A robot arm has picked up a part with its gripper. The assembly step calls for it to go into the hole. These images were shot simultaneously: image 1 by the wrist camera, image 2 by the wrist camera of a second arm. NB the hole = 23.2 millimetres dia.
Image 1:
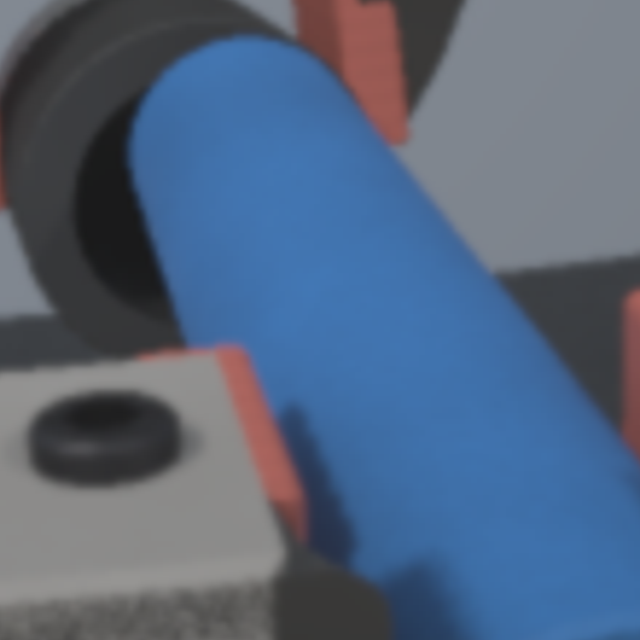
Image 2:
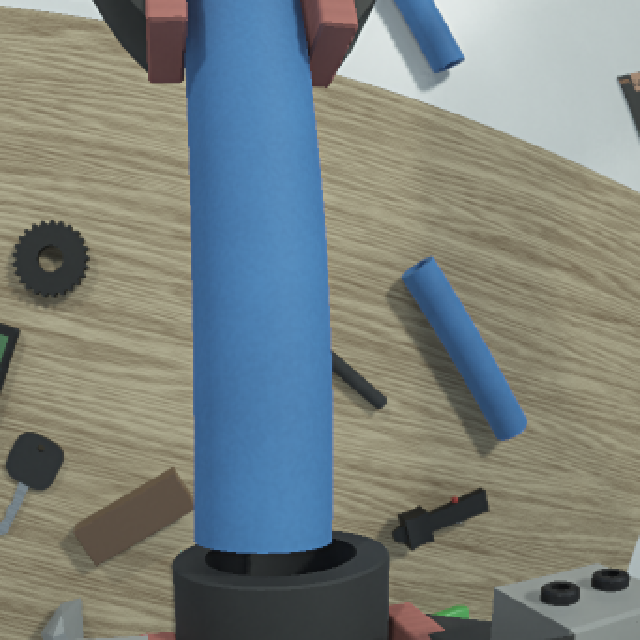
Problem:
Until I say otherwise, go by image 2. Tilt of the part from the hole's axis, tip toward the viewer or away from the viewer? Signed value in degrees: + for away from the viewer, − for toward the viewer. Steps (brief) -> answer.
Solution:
Tip at (263, 539)
50 mm back along its center line: (256, 195)
If it were straight, that would be at (238, 189)
The difference has a component of 6.3 px away from the viewer
At about 1.86 px/mm, that's 6.3 / 1.86 = 3.4 mm
Its back end leans asin(3.4 / 50) = 4° that way, so its tip points toward the viewer
So: -4

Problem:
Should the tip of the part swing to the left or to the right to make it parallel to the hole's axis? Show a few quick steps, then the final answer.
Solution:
Tip at (263, 539)
50 mm back along its center line: (256, 195)
If it were straight, that would be at (238, 189)
The difference has a component of 17.4 px to the right
At about 6.83 px/mm, that's 17.4 / 6.83 = 2.5 mm
Its back end leans asin(2.5 / 50) = 3° that way, so its tip points to the left
So: right

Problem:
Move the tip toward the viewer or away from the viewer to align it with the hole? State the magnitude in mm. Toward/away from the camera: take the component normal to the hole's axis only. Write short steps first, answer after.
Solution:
Image 2: tip at (263, 539), hole at (280, 553)
Image 1: tip at (245, 149), hole at (203, 201)
Let g be the gap along the axis, d the offset away from image 2's camera, and s the offset to the right in image 2
s ≈ -2.5 mm
In image 2 it looks 2.1 mm out along the axis: 0.96 g + 0.26 d = 2.1
In image 1 it looks 5.6 mm across the axis (right is positive): -0.67 d - 0.75 s = 5.6
Solving: g = 3.7 mm, d = -5.6 mm
So: 5.6 mm away
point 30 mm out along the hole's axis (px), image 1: (275, 292)
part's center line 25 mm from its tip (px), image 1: (292, 238)
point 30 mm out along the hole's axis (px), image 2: (270, 354)
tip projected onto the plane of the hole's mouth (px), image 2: (263, 564)
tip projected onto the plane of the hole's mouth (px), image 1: (236, 140)

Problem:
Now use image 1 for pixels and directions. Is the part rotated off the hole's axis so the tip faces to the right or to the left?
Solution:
right

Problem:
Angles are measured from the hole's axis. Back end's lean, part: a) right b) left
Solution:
b

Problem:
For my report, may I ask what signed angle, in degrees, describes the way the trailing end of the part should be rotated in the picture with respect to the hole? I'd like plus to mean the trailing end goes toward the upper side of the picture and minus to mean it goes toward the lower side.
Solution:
+4°
